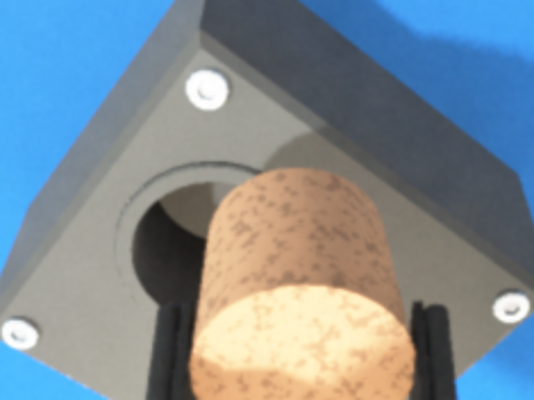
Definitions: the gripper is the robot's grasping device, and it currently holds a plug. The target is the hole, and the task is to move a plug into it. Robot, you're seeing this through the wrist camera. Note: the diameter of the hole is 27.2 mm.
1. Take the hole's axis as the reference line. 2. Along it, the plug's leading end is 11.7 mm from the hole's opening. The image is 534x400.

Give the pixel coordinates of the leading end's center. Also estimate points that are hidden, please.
(296,242)

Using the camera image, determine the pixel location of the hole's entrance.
(218,259)

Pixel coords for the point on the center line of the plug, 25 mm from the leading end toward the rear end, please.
(302,364)

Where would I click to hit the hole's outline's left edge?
(131,252)

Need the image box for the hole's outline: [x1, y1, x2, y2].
[131, 181, 304, 328]

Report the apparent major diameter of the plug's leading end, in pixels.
176 px

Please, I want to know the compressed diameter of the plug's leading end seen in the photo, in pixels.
141 px

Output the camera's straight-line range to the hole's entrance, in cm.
16.6 cm

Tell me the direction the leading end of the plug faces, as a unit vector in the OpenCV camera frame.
[-0.05, -0.70, 0.71]

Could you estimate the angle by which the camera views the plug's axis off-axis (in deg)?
37.0°

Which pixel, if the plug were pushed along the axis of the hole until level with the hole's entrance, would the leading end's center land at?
(297,201)

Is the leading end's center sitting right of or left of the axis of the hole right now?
Right

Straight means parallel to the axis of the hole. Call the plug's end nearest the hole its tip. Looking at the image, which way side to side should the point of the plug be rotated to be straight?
Right

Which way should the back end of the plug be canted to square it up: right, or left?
It should be canted left.

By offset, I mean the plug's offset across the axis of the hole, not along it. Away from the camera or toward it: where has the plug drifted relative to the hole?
Toward it

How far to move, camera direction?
11.4 mm away from the camera.

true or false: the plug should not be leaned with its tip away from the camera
false
